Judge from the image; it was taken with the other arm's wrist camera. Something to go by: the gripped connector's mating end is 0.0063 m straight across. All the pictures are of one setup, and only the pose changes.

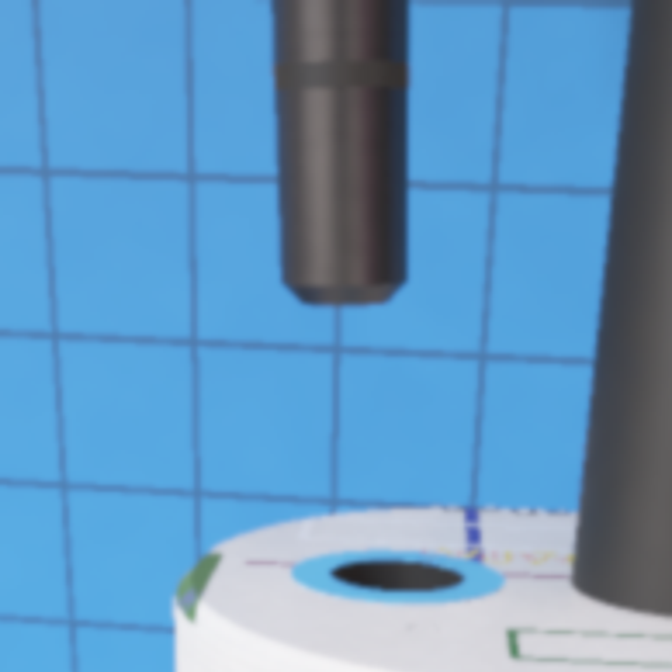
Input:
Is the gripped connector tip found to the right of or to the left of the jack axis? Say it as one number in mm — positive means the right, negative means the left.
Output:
-3

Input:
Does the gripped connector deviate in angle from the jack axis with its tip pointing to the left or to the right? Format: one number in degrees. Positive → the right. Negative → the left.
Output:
3

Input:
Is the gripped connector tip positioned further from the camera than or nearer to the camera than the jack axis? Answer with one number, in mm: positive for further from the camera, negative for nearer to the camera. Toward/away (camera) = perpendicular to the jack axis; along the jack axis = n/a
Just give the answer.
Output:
7
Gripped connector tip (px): [344, 302]
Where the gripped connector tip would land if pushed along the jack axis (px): [337, 543]

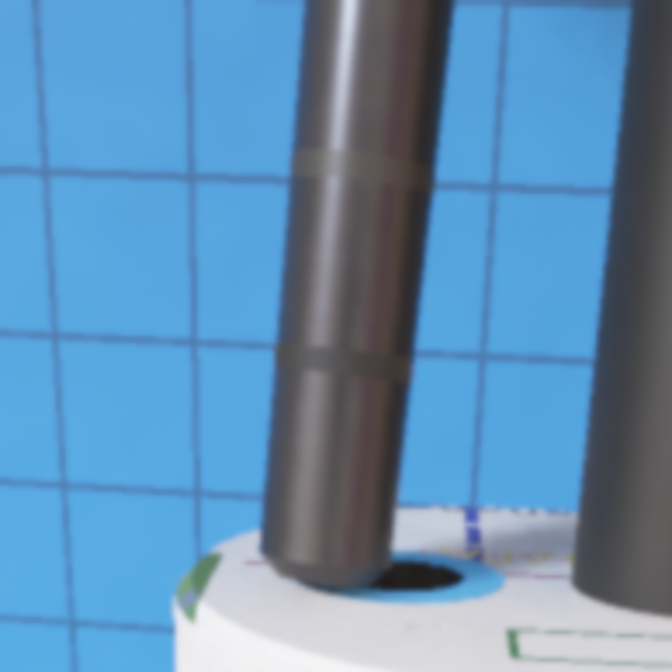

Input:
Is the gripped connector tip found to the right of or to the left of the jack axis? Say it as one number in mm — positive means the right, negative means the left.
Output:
-4

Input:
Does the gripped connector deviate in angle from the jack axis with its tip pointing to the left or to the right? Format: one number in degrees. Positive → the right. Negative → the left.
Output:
-4

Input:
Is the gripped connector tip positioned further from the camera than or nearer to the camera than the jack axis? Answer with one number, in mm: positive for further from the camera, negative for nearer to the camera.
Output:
-3
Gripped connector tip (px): [322, 579]
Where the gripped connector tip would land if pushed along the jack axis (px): [322, 590]

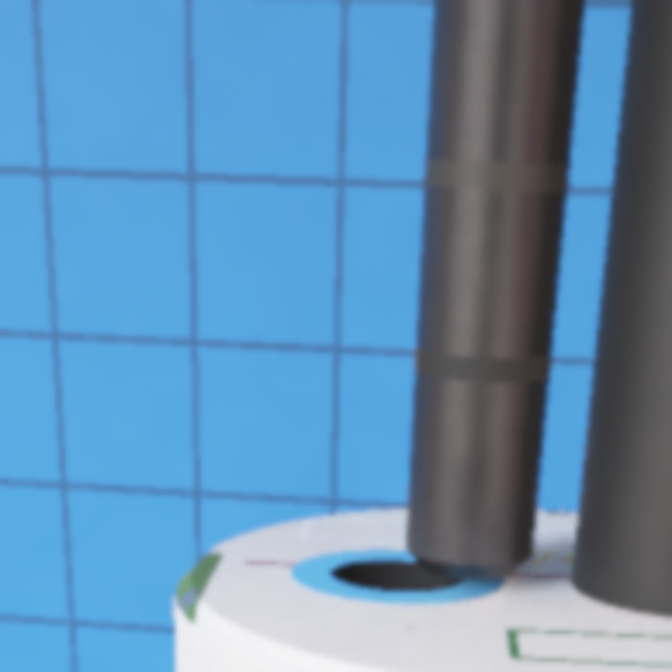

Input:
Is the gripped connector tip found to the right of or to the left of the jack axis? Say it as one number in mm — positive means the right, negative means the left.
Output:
3

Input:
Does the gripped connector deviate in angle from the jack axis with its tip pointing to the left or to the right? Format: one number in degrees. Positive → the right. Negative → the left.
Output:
0

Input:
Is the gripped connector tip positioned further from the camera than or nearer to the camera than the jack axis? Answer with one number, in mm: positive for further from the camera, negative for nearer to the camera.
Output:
0
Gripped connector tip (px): [467, 569]
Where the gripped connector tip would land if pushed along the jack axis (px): [466, 580]

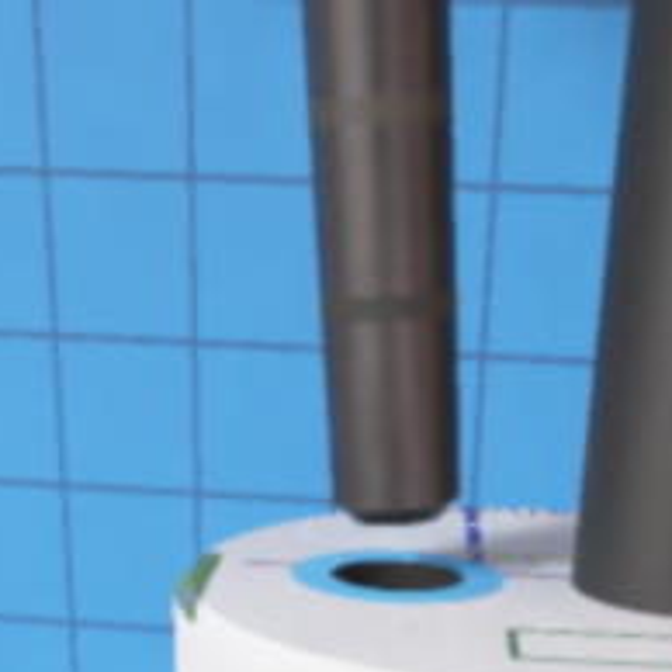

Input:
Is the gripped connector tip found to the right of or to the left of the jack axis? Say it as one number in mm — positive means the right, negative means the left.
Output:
0

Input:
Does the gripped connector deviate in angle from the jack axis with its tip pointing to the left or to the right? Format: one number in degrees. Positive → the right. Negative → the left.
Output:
5

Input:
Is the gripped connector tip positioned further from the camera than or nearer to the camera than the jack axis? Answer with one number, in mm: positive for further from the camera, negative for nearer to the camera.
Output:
0
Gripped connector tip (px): [397, 517]
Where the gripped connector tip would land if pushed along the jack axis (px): [394, 576]

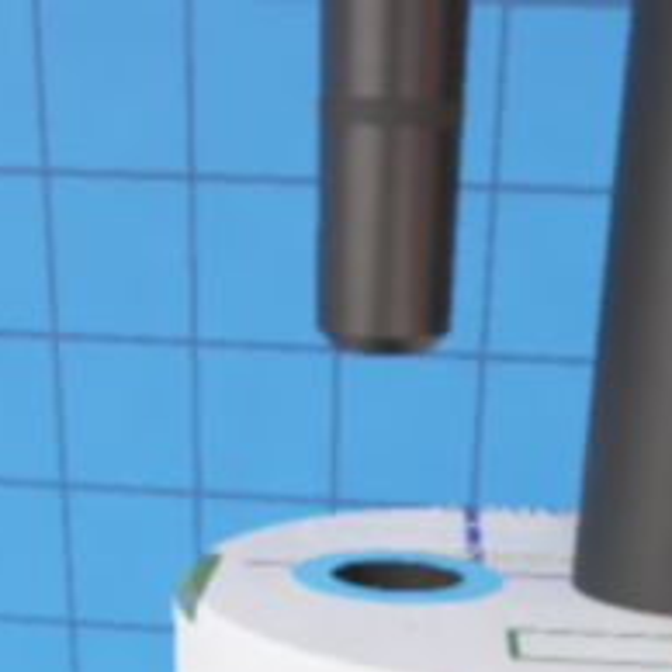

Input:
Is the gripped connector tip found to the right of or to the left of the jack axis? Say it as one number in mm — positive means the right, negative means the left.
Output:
-1

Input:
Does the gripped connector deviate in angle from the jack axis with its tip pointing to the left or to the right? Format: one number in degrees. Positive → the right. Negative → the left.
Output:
0

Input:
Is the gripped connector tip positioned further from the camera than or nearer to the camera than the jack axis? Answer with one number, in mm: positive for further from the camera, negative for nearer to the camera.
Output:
0
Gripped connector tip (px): [382, 350]
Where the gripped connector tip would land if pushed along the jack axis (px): [373, 574]

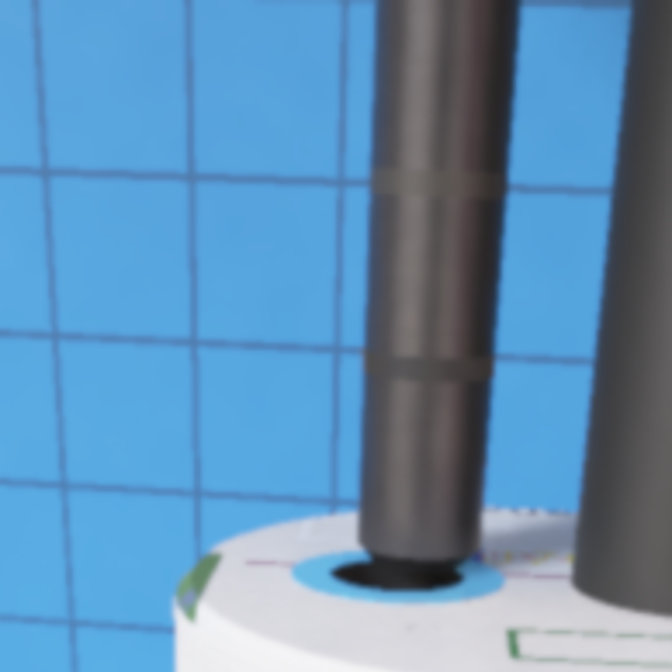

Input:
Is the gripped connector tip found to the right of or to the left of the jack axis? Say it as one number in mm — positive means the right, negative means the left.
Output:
1

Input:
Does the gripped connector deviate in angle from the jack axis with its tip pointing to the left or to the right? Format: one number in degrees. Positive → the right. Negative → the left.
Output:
0

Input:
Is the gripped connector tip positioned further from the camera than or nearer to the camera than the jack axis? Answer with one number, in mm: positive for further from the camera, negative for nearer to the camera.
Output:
2
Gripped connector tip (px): [418, 563]
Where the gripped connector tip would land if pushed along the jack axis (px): [417, 566]

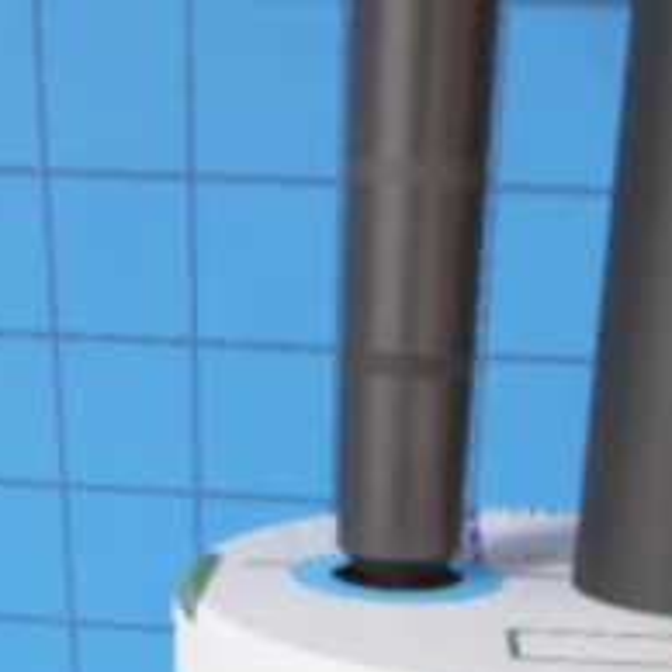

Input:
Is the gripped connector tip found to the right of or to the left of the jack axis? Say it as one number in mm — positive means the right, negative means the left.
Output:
0

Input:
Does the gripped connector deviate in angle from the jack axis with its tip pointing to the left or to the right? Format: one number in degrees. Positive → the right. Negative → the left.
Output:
0

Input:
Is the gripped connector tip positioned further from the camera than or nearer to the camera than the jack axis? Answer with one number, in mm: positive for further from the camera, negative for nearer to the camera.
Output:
0
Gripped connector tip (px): [398, 564]
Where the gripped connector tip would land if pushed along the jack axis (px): [397, 576]

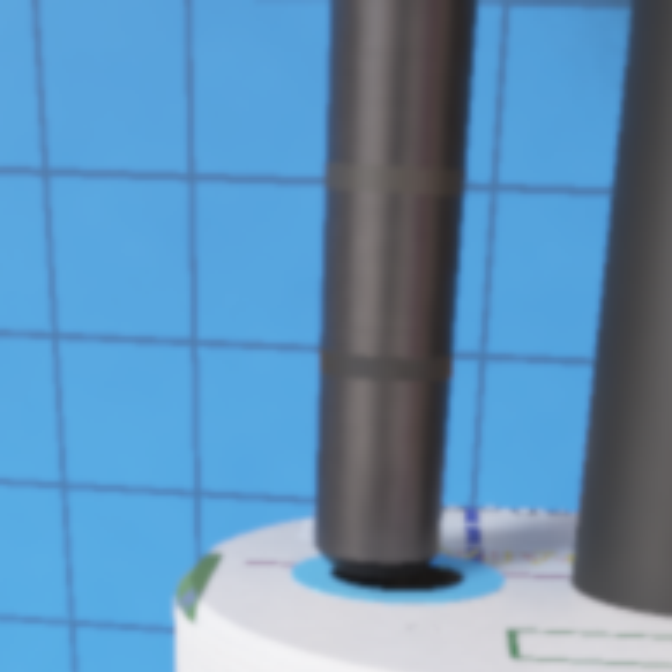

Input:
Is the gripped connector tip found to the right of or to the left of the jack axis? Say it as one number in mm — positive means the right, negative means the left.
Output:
-1

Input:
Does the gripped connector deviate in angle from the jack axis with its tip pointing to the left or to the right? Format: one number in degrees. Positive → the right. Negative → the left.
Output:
-1

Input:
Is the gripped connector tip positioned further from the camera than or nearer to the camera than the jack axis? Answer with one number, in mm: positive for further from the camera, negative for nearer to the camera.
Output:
1
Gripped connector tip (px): [375, 567]
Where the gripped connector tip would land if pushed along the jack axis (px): [375, 571]
